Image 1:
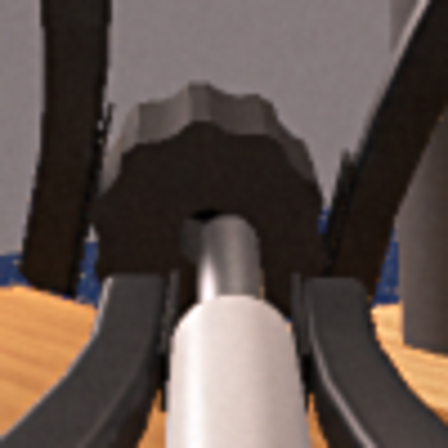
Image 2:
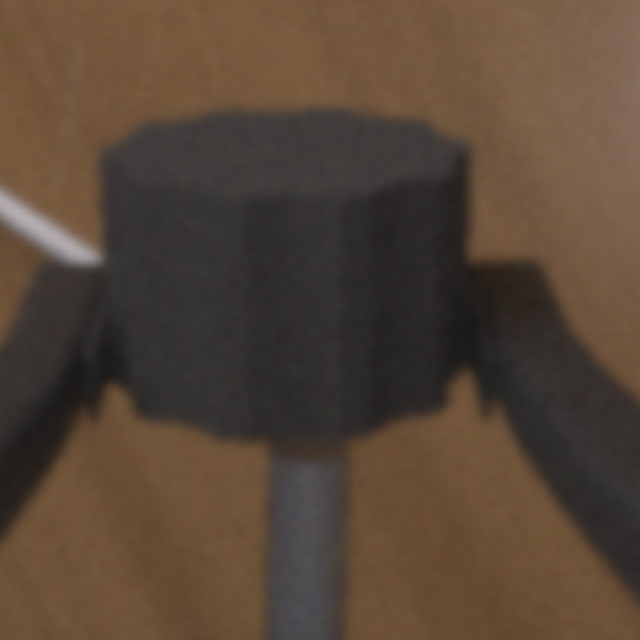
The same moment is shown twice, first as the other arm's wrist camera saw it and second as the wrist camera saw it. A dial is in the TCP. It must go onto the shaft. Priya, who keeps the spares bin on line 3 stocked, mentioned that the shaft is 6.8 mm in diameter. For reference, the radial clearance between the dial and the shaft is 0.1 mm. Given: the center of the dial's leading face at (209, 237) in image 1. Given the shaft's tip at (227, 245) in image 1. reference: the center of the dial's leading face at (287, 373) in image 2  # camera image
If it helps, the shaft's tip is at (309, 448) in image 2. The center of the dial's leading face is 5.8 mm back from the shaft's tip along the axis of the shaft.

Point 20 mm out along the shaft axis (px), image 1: (225, 199)
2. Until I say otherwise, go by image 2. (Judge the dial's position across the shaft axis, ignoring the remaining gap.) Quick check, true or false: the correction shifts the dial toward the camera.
True
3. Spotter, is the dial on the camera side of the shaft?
No
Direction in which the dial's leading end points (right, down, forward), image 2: [0.00, 0.95, 0.31]
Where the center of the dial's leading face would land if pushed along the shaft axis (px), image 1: (209, 252)
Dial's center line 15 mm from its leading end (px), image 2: (285, 189)
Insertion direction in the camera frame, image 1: [0.04, 0.30, -0.95]
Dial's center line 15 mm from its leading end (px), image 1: (206, 197)
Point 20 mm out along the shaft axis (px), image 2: (316, 201)
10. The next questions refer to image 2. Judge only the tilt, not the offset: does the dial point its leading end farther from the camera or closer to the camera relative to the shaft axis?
Farther
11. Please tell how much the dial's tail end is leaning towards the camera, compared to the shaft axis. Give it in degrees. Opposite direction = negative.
+3
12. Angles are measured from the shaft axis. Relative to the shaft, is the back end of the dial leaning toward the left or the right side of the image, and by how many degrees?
Toward the left side, 2 degrees
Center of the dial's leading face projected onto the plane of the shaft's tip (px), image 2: (286, 442)
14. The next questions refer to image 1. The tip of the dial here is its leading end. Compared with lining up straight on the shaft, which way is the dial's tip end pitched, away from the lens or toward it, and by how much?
Away from the lens, 3°
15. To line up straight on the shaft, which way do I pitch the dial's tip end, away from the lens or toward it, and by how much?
Toward the lens, 3°
